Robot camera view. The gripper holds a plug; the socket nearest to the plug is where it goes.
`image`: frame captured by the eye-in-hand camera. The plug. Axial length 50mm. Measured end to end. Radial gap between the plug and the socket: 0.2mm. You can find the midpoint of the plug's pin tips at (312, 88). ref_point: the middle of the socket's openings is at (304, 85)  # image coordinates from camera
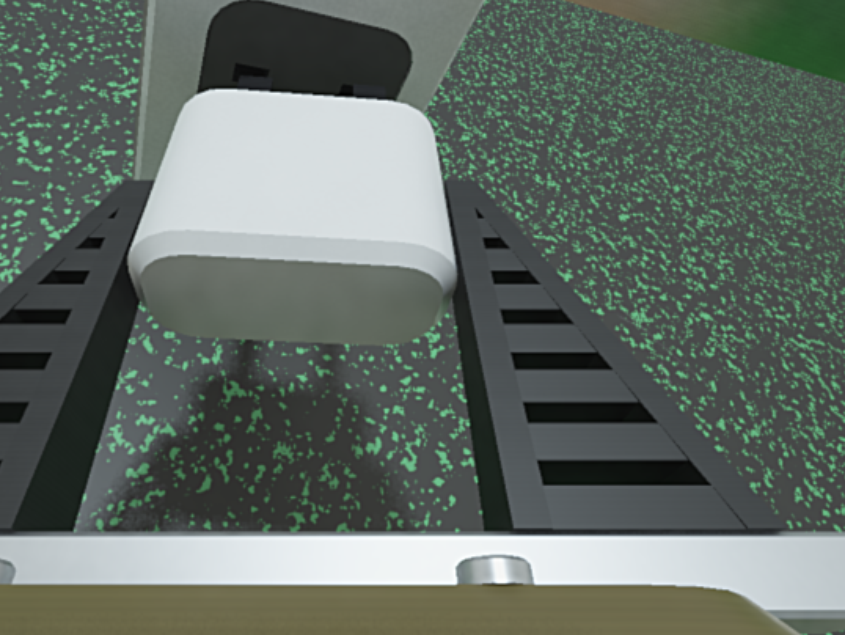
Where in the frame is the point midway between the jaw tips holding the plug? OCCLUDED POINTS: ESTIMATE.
(301, 196)
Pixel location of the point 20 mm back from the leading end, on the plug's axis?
(306, 155)
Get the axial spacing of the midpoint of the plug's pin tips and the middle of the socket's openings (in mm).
3.6
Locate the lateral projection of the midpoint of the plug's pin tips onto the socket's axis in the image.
(305, 96)
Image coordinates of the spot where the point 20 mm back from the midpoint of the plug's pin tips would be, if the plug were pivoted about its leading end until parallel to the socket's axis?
(322, 158)
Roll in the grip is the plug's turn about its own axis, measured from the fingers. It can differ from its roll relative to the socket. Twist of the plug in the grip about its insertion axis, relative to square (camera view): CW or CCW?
CW
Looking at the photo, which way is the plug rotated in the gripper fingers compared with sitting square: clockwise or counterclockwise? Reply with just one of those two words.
clockwise
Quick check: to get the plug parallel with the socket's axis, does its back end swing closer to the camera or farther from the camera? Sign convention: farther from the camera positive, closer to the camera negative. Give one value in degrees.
3.1
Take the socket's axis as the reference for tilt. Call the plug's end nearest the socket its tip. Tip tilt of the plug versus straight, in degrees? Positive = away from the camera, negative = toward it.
+3.1°
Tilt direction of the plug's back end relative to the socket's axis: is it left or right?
Left
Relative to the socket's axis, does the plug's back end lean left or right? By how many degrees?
7.6° left
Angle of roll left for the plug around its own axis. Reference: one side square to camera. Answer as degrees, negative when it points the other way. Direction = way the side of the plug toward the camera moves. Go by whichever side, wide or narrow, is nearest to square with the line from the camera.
1.9
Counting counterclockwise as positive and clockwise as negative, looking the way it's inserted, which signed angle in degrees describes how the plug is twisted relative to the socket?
13.6°
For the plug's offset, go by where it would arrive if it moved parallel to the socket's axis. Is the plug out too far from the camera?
No
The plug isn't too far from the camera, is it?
No, it isn't.
